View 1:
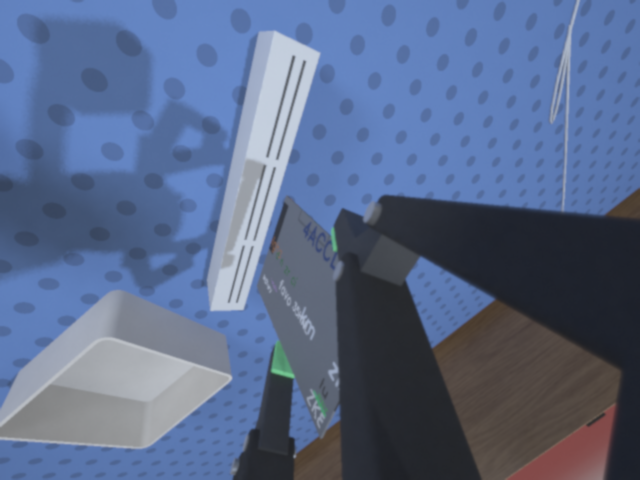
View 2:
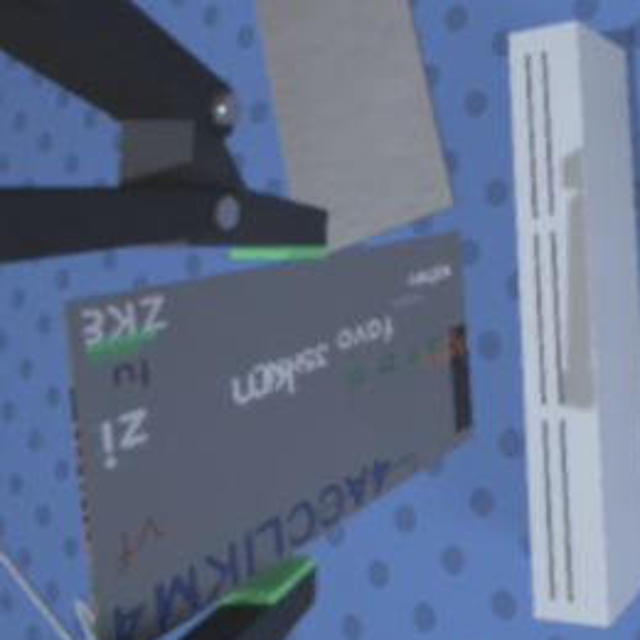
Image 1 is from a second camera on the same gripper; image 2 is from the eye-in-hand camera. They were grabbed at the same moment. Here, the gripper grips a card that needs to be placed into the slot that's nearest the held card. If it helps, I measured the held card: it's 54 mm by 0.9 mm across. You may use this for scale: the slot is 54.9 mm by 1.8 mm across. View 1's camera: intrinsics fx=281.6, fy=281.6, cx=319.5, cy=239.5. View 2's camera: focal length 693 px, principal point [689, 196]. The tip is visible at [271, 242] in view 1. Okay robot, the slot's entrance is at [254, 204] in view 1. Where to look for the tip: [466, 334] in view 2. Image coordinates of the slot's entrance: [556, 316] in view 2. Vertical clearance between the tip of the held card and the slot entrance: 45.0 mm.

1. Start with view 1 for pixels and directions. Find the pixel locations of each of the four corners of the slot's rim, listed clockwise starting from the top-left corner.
[263, 165], [266, 166], [246, 239], [244, 239]
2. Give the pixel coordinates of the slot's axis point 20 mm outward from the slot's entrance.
[261, 219]
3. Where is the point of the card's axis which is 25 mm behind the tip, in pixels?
[286, 266]
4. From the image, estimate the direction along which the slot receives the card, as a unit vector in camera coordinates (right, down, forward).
[-0.37, -0.54, 0.75]
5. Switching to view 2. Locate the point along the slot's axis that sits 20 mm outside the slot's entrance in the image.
[521, 323]
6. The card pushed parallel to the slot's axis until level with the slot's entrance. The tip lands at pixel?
[556, 316]
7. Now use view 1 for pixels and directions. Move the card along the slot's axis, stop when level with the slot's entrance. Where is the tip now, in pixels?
[254, 204]
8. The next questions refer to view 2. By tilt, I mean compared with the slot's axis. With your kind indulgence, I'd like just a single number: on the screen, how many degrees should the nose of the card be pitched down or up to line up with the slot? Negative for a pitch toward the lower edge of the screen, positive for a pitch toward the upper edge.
-8°
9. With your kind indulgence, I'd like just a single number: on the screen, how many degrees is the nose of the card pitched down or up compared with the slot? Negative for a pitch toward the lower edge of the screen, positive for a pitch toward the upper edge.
+8°
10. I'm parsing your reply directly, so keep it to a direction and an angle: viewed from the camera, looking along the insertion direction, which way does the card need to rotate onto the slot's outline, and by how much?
counterclockwise 4°
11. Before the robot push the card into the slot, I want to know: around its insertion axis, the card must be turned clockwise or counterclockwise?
Counterclockwise
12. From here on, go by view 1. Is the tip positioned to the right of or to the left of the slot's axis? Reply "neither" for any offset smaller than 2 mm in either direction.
neither
